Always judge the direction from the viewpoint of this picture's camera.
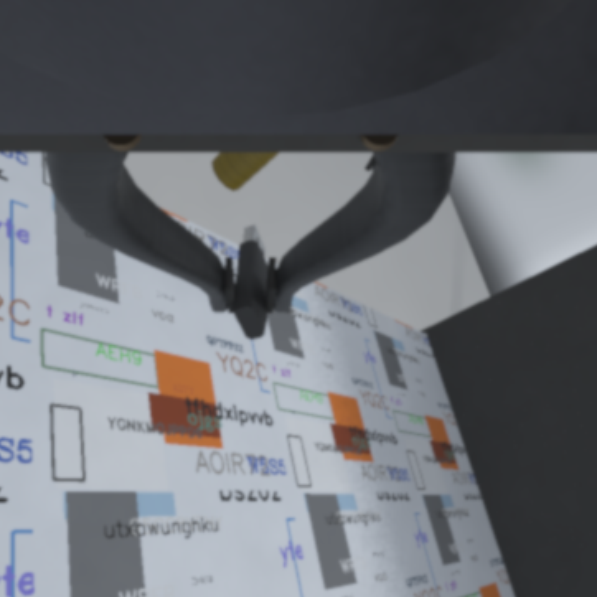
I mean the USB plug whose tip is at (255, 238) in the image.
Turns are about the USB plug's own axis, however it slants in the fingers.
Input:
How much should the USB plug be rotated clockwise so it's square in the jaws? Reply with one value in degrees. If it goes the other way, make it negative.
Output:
21.1
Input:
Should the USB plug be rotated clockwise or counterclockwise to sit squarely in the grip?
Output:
Clockwise
